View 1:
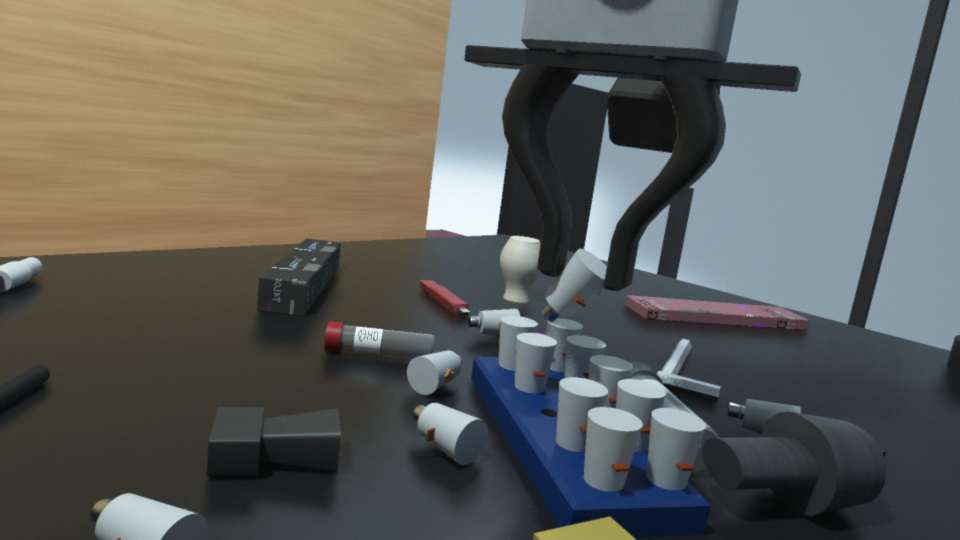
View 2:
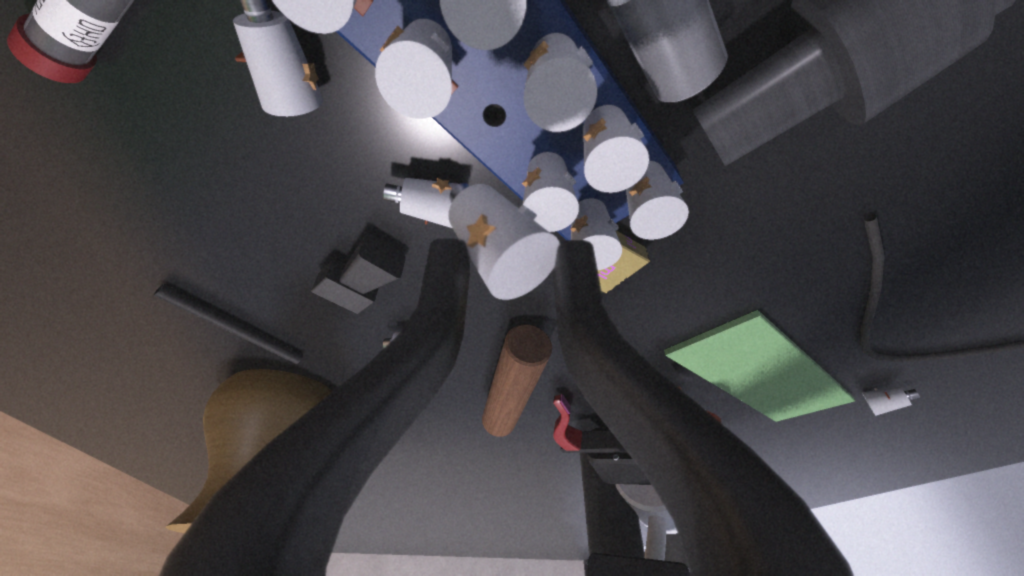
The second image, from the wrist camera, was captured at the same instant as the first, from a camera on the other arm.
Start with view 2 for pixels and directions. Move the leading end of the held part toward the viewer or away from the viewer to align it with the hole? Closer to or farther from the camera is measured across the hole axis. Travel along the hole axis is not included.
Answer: toward
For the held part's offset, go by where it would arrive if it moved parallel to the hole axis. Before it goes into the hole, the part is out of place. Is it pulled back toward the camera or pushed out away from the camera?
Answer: Pushed out
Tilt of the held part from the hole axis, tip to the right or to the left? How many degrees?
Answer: 32° left
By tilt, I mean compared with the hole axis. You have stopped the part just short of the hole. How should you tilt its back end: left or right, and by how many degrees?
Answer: Left, 32°
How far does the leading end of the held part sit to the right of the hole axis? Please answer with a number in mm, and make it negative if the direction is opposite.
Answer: -6.8
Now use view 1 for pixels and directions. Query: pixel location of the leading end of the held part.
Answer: [548, 316]
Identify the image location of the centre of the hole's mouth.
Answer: [549, 412]
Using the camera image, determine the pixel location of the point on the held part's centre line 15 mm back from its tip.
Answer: [572, 289]
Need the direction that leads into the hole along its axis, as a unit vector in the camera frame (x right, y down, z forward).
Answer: [-0.13, 0.97, 0.21]
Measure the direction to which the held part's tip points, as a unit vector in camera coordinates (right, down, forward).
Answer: [-0.58, 0.70, 0.41]
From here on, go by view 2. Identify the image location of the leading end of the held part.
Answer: [460, 194]
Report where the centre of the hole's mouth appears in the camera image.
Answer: [494, 115]
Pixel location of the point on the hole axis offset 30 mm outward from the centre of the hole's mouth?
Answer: [490, 173]
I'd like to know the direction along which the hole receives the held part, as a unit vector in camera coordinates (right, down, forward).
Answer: [0.01, -0.77, 0.63]
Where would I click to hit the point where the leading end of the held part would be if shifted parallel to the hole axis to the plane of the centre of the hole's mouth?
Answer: [472, 116]
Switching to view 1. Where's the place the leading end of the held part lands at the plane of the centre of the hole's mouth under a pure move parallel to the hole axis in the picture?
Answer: [533, 407]
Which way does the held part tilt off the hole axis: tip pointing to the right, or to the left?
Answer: left
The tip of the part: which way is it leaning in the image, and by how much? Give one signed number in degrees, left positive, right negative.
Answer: 31°
